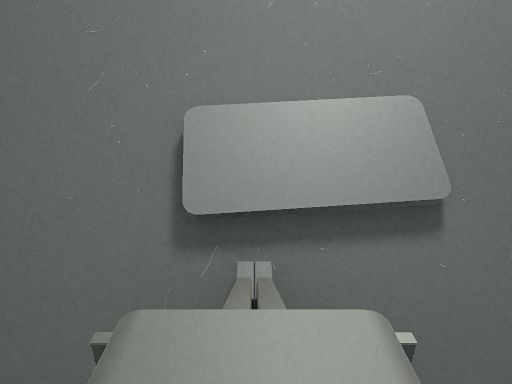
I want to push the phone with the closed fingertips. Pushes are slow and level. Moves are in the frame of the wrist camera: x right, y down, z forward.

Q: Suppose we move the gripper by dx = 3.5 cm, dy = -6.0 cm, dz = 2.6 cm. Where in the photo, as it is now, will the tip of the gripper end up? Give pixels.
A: [307, 164]

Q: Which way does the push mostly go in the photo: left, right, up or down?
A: up

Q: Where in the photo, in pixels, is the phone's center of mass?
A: [310, 153]

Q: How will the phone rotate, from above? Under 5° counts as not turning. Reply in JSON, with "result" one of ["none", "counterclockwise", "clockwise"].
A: {"result": "none"}

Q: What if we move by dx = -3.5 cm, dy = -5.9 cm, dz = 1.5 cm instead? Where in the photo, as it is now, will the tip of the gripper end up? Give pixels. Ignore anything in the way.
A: [197, 164]

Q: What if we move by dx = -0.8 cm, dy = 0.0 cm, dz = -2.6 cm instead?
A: [236, 279]

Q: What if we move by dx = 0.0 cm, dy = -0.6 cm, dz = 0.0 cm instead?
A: [254, 255]

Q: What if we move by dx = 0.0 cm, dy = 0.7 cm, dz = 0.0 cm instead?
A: [254, 279]
